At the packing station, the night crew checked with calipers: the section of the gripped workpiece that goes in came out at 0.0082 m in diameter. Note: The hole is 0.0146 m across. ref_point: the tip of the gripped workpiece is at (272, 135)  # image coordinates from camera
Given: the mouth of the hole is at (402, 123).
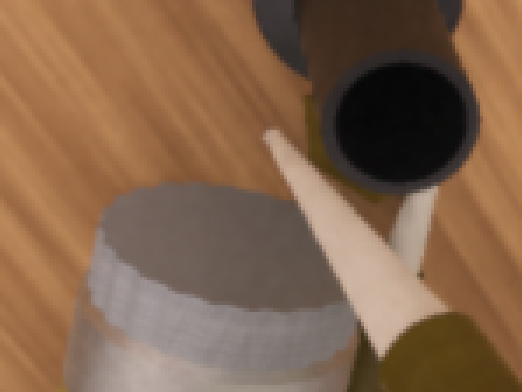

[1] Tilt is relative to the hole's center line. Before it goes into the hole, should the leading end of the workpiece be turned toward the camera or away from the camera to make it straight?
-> away

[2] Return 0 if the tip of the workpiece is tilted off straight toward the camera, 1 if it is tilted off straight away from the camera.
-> 0

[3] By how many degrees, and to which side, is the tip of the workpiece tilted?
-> 16° to the left

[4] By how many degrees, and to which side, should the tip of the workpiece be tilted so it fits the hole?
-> 16° to the right

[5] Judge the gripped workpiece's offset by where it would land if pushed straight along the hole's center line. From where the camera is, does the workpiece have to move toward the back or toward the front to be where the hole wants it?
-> back

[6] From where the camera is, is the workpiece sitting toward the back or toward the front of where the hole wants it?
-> front

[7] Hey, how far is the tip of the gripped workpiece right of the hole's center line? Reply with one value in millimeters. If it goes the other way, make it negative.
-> -13.7

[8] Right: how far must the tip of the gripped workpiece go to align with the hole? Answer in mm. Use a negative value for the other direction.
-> 13.7
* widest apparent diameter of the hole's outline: 134 px
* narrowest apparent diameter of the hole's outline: 120 px
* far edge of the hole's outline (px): (414, 181)
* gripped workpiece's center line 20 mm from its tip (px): (349, 243)
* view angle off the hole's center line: 25°
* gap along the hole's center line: 1.7 mm
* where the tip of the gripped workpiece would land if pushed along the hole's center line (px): (270, 128)
